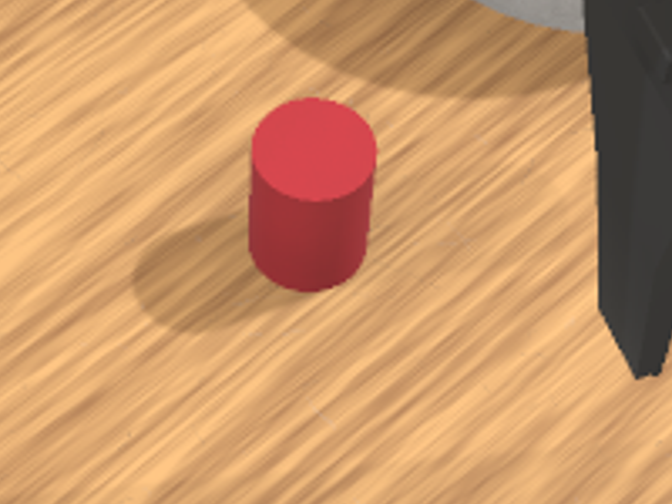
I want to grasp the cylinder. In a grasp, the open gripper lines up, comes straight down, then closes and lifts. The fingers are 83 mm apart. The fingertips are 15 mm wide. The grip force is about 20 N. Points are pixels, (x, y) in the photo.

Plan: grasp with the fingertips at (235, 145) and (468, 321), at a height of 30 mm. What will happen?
It's held firmly, and lifts cleanly.
